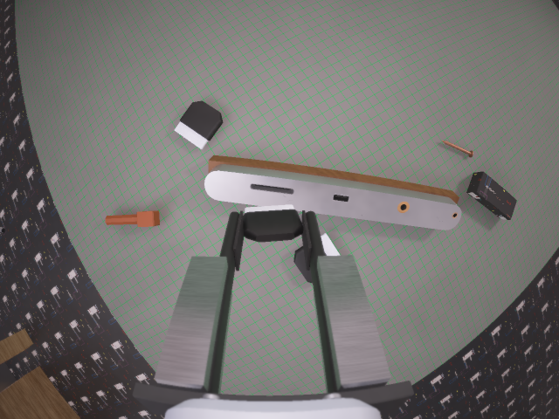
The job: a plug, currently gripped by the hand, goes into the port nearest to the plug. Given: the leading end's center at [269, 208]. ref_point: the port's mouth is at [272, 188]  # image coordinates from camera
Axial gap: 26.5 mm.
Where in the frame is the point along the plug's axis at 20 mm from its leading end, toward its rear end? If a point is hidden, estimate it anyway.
[272, 223]
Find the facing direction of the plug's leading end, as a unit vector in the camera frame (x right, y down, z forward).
[-0.13, -0.47, 0.87]
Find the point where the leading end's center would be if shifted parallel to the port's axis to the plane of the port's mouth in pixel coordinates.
[272, 192]
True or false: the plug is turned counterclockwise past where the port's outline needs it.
True
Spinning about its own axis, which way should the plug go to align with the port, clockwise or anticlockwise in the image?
It should go clockwise.
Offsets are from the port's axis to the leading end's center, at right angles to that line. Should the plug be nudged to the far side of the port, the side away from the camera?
No
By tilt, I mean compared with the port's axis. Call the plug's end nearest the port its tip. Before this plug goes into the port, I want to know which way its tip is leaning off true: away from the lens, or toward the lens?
Away from the lens
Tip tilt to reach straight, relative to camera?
3.0° toward the camera.
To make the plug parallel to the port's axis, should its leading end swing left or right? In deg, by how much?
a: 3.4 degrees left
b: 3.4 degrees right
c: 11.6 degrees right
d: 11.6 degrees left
c
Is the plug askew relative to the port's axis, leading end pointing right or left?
Left
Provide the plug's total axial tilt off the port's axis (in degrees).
12.0
